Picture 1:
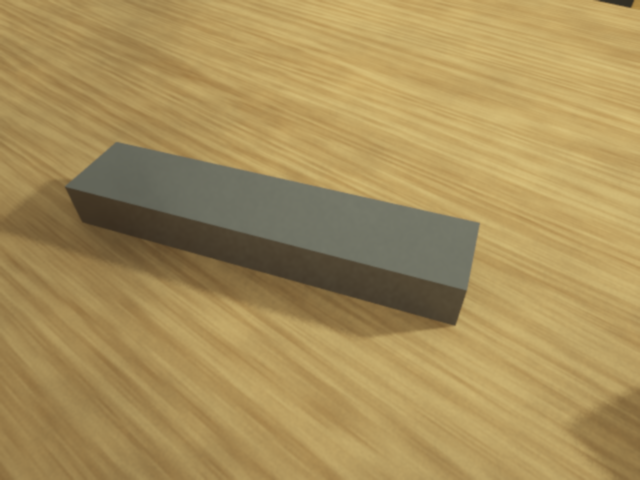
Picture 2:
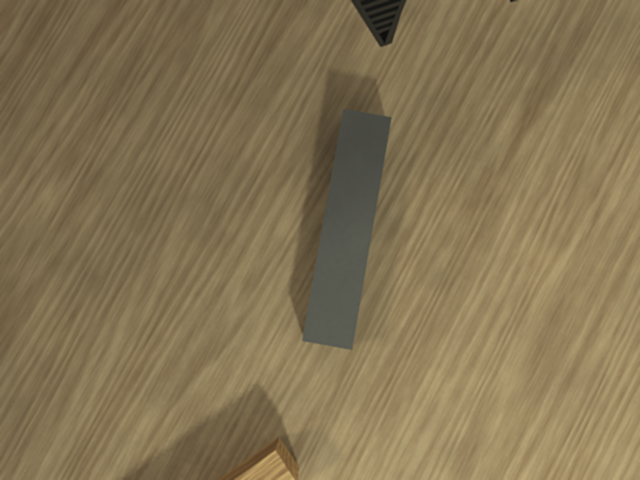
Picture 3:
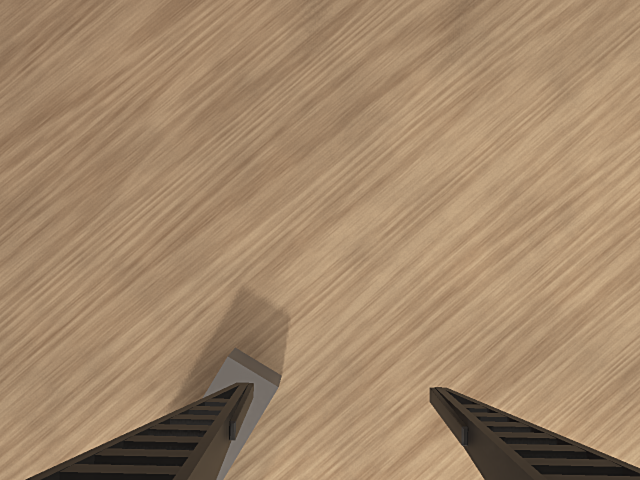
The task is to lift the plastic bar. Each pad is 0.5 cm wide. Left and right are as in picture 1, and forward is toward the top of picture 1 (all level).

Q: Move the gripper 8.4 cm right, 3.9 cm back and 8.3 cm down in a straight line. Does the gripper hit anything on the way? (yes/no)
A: yes
